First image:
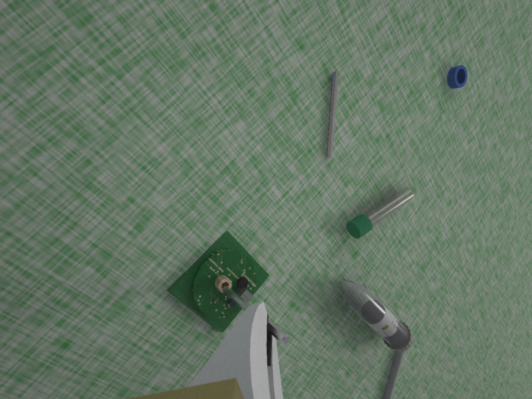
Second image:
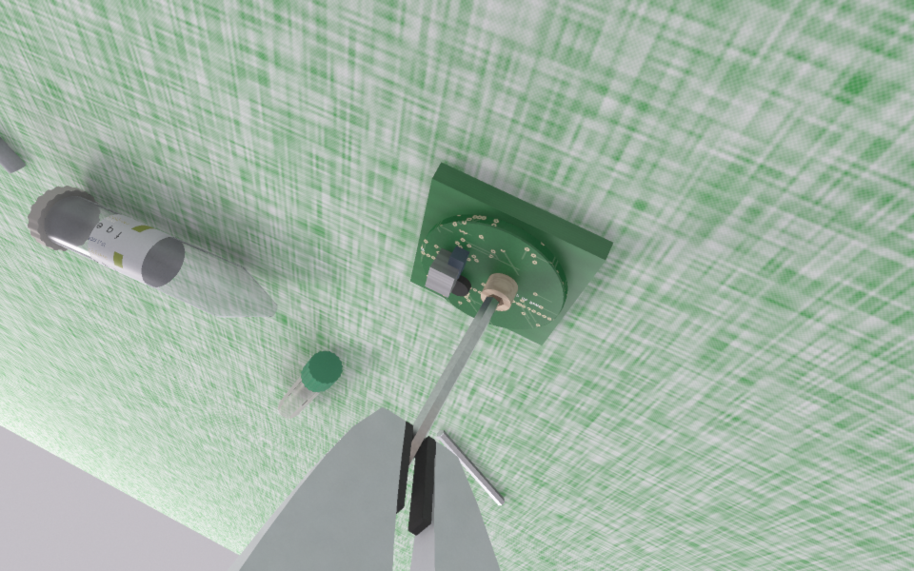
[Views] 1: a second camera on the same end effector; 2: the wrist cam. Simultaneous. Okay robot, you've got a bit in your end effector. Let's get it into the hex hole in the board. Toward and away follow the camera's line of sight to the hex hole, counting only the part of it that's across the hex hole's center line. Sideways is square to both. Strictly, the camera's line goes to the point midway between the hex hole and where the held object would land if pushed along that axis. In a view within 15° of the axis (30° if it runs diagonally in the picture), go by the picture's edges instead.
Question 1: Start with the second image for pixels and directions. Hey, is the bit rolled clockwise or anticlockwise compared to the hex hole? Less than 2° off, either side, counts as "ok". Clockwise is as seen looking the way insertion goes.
Clockwise

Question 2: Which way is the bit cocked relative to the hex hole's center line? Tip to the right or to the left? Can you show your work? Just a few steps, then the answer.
Tip at [492, 300]
30 mm back along its center line: [443, 387]
If it were straight, that would be at [449, 389]
The difference has a component of 6.0 px to the left
At about 3.98 px/mm, that's 6.0 / 3.98 = 1.5 mm
Its tail end leans asin(1.5 / 30) = 3° that way, so its tip points to the right
Answer: Right

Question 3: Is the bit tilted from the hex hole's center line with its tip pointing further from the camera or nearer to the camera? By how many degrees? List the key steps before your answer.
If it were straight, the bit would be seen about 55° from end-on
It's seen about 57° from end-on
Its tail end leans 57 - 55 = 2° further from the camera, so its tip points nearer to the camera
Answer: Nearer, 2°

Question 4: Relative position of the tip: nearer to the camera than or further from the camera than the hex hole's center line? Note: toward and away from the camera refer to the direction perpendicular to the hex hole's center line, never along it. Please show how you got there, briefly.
The second image: tip at [492, 300], hex hole at [495, 300]
The first image: tip at [225, 289], hex hole at [225, 285]
Let g be the gap along the axis, d the offset away from the second image's camera, and s the offset to the right in the second image
s ≈ -0.6 mm
In the second image it looks 0.5 mm out along the axis: 0.82 g + 0.57 d = 0.5
In the first image it looks 1.5 mm across the axis (down is positive): -1.0 d - 0.01 s = 1.5
Solving: g = 1.6 mm, d = -1.5 mm
Answer: Nearer

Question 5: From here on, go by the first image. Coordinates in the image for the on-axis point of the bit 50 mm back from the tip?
[270, 327]

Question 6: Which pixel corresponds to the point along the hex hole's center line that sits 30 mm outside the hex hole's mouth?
[246, 305]

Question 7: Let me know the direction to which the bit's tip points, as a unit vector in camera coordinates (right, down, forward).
[-0.56, -0.11, 0.82]

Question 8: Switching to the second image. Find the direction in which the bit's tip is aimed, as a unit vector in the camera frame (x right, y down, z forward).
[0.45, -0.71, 0.54]

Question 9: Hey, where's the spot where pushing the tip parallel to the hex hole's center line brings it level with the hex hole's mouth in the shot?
[494, 296]

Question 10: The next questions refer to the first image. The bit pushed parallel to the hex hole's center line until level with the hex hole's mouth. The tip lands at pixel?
[224, 288]

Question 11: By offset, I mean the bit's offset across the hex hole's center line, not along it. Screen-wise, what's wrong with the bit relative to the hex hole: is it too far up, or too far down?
It's too far down on the screen.

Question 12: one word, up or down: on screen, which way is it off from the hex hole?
down
